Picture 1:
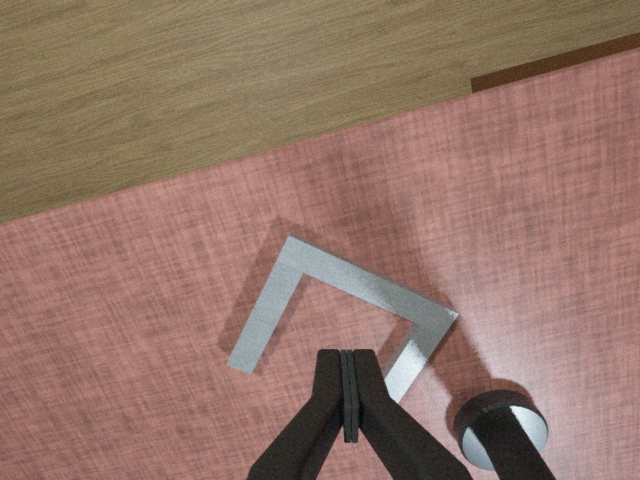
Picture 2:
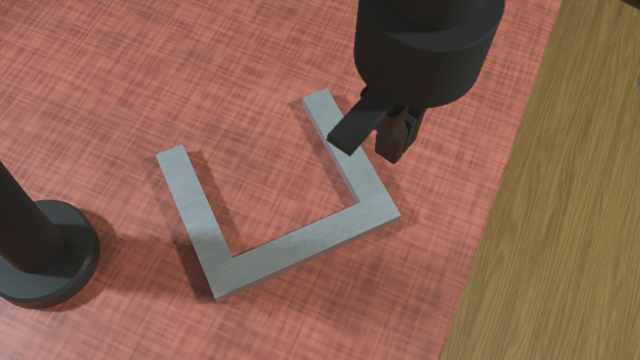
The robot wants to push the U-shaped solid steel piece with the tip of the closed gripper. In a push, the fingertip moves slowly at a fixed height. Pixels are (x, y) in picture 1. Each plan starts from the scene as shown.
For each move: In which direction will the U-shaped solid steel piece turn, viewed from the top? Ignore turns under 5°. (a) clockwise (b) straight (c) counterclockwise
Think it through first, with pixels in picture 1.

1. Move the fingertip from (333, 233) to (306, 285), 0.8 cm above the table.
Center of mass: (347, 321)
Looking along the push, its line passes 5.1 cm right of the center of mass.
Pushing on the right turns it counterclockwise.
Answer: c

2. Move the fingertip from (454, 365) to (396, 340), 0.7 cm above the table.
Center of mass: (347, 321)
Looking along the push, its line passes 0.3 cm right of the center of mass.
That leaves almost no lever to turn it.
Answer: b

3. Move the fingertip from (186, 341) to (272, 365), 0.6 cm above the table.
Center of mass: (347, 321)
Looking along the push, its line passes 7.0 cm right of the center of mass.
Pushing on the right turns it counterclockwise.
Answer: c

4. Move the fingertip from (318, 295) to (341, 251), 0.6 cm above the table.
Center of mass: (347, 321)
Looking along the push, its line passes 3.7 cm left of the center of mass.
Pushing on the left turns it clockwise.
Answer: a

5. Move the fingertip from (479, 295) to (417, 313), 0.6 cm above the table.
Center of mass: (347, 321)
Looking along the push, its line passes 1.2 cm left of the center of mass.
Pushing on the left turns it clockwise.
Answer: a

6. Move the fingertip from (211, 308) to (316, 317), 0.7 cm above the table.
Center of mass: (347, 321)
Looking along the push, its line passes 0.1 cm left of the center of mass.
That leaves almost no lever to turn it.
Answer: b
